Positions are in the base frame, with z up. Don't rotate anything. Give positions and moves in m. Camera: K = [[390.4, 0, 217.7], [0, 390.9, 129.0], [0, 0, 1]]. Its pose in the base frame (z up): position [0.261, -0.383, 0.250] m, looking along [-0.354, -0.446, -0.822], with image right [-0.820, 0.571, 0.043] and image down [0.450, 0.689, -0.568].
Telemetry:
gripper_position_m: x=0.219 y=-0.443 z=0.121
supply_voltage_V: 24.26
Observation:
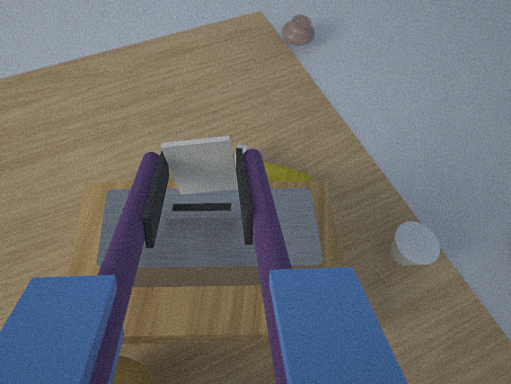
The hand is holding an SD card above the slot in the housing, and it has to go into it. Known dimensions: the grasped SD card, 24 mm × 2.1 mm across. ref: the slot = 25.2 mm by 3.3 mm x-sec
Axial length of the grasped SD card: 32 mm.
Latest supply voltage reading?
24.26 V
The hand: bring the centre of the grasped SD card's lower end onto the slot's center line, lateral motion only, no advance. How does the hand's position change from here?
x=0.004 y=0.000 z=0.000
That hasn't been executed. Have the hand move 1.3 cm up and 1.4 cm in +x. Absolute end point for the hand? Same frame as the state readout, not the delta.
x=0.233 y=-0.443 z=0.134
